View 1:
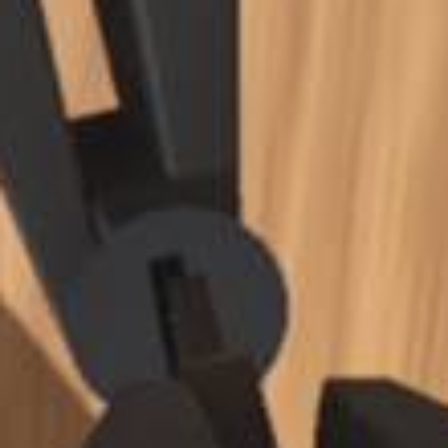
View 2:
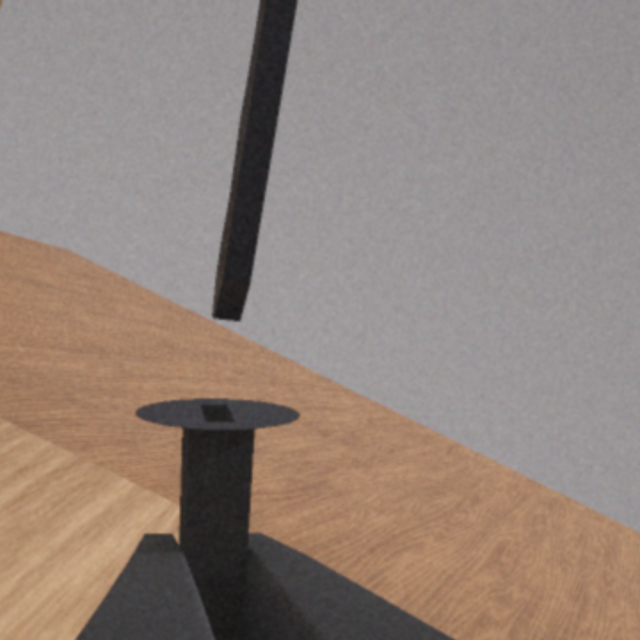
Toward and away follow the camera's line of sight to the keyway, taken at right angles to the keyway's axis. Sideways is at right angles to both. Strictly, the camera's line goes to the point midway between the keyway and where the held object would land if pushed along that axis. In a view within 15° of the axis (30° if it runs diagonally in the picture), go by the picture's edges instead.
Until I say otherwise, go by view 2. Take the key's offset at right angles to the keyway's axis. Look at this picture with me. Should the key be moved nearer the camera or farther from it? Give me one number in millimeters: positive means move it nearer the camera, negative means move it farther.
-2.3 mm
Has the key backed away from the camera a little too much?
No
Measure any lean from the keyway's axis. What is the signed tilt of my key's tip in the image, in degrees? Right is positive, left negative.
-7°
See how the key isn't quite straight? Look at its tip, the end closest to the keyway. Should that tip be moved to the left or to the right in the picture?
Right
